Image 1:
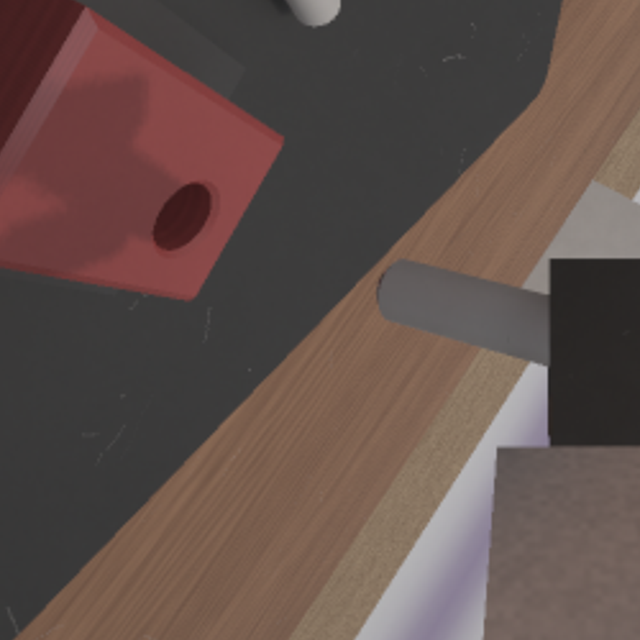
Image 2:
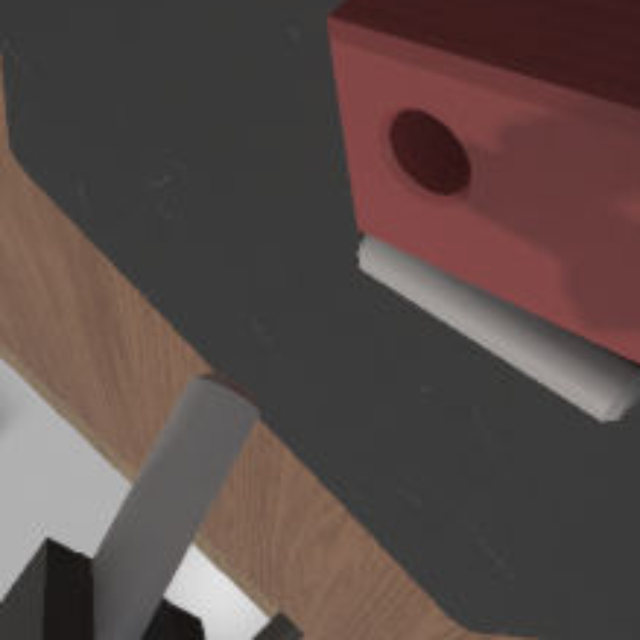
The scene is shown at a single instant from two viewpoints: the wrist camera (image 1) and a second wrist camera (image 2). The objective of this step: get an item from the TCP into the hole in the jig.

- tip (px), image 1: [388, 287]
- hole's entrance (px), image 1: [187, 219]
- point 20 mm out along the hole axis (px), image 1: [270, 269]
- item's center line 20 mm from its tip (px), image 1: [483, 313]
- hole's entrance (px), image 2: [423, 158]
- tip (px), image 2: [231, 385]
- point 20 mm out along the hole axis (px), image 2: [327, 247]
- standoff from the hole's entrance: 42 mm
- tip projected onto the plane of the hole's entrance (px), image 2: [427, 202]
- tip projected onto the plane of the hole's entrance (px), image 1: [208, 182]
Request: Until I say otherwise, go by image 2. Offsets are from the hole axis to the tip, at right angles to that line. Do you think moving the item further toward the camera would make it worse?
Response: No
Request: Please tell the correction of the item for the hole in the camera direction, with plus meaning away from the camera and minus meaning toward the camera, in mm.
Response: -6 mm
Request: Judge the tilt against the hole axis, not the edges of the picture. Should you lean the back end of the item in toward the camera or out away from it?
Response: toward
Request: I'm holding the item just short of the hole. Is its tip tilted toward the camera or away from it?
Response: Toward the camera.
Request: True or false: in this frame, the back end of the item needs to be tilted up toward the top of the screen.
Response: True
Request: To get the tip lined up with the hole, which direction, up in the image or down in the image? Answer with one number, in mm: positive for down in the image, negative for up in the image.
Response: -5
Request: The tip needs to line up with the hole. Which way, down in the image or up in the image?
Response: up
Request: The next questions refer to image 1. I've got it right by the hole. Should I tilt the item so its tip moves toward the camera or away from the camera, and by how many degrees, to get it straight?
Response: Tip toward the camera, 14.4°
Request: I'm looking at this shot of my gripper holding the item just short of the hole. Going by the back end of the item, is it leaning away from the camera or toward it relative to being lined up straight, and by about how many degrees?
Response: Toward the camera, 14.4°
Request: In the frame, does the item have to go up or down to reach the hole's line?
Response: It has to go down in the frame.
